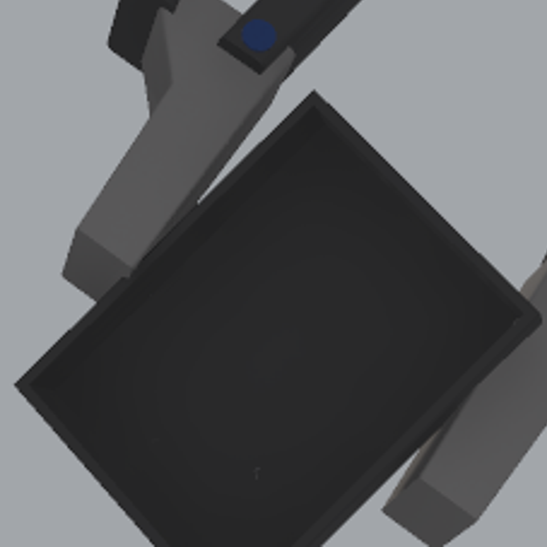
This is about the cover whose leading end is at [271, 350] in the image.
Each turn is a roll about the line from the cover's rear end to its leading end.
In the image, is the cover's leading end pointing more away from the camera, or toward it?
toward
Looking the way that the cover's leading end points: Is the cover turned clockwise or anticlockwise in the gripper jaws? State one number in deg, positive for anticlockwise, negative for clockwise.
11
